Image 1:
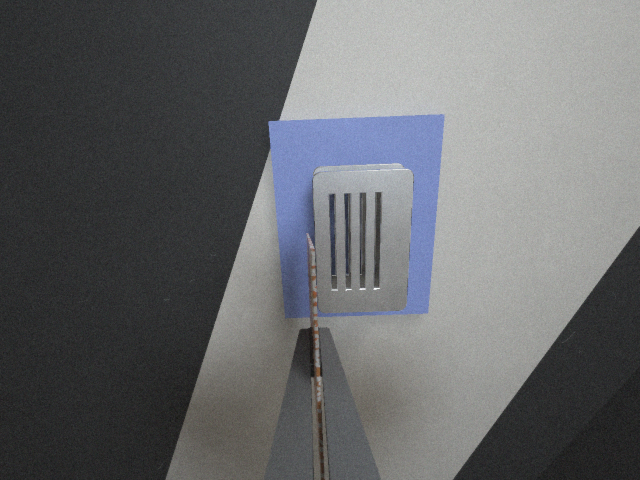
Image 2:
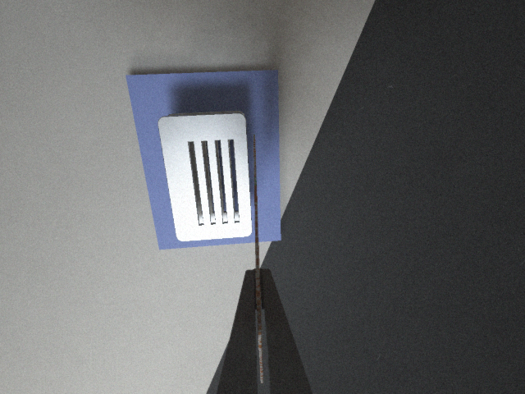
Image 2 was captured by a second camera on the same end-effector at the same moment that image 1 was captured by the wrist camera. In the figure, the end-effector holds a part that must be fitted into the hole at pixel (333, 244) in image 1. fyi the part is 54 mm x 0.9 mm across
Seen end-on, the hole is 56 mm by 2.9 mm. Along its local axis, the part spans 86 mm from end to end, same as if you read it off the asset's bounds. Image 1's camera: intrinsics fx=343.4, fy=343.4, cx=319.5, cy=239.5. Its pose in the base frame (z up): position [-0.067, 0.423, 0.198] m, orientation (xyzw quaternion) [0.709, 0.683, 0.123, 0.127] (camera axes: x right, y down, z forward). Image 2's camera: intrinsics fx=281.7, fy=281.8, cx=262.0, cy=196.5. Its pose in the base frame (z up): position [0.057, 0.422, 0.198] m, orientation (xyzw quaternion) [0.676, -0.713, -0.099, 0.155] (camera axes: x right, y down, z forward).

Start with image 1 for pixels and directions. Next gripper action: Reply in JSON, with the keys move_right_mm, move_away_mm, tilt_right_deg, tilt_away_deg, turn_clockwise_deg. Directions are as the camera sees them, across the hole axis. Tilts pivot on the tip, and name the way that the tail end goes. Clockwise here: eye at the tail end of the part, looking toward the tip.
{"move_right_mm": 12.5, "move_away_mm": -10.6, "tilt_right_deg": -3, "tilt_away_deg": 17, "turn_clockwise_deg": 0}
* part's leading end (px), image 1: (309, 290)
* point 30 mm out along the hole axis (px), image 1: (335, 267)
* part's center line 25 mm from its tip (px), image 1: (311, 302)
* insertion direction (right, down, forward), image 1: [0.00, -0.35, 0.94]
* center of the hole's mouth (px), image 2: (234, 183)
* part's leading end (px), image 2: (256, 181)
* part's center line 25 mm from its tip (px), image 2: (256, 211)
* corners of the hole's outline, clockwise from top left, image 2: (228, 140), (233, 139), (239, 222), (234, 222)
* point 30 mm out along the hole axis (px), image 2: (233, 200)
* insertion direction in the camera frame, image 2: [-0.09, -0.35, 0.93]
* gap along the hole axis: 31.3 mm
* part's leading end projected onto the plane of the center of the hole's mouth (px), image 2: (252, 166)
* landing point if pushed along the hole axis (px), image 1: (311, 262)
